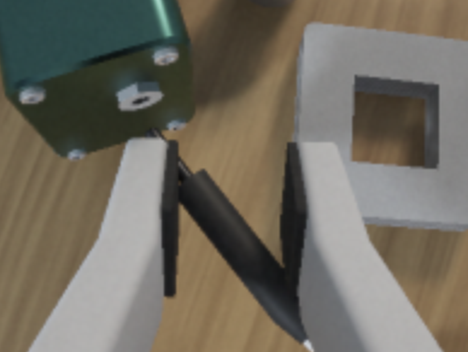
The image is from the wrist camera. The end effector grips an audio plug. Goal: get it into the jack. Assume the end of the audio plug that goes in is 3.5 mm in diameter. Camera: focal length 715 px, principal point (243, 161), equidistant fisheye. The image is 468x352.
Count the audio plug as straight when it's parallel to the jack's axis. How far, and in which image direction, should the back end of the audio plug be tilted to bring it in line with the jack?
21° to the left
